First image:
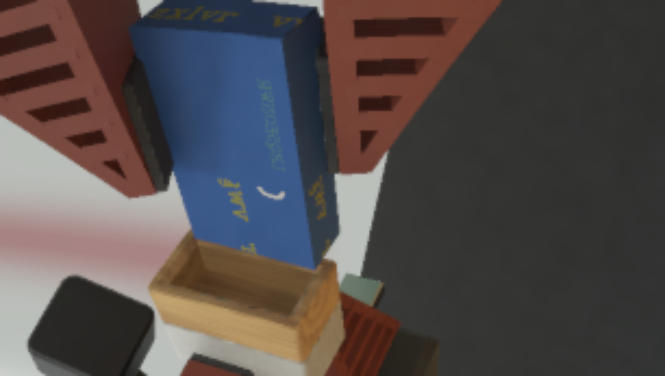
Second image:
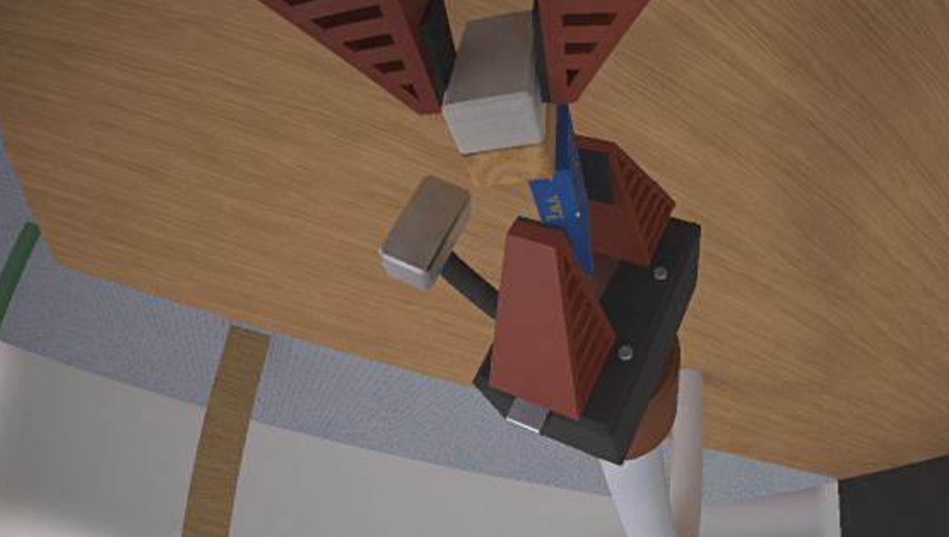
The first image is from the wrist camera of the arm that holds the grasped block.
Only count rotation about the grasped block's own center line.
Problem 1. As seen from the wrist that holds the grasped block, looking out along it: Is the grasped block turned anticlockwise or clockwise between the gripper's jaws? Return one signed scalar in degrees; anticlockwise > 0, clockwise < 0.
-26
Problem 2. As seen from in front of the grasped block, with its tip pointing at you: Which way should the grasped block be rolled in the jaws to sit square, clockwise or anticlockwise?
Clockwise
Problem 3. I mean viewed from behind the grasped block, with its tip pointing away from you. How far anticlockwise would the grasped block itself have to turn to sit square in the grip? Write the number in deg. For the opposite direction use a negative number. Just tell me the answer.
26
